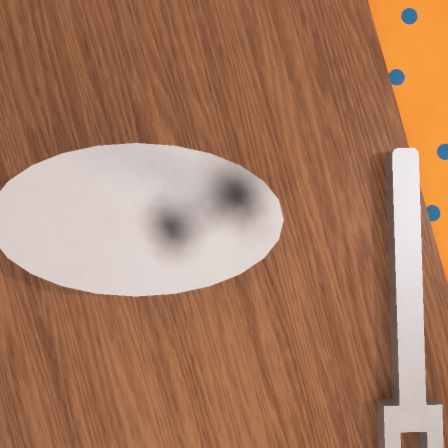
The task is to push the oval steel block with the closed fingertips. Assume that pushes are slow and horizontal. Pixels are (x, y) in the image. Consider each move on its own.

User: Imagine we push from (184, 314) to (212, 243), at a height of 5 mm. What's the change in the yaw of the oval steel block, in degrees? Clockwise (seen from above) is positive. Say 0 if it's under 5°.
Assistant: -22

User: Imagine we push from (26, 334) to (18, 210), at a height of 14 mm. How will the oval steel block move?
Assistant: It slides, and turns clockwise by about 20° (seen from above).

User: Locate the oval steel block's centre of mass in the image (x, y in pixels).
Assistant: (141, 220)

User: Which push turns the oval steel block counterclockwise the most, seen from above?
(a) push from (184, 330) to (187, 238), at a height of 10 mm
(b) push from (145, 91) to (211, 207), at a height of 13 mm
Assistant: (a)

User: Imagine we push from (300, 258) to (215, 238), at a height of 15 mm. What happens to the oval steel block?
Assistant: It slides along with almost no turn.

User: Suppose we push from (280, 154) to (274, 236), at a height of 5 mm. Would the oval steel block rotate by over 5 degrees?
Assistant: Yes.
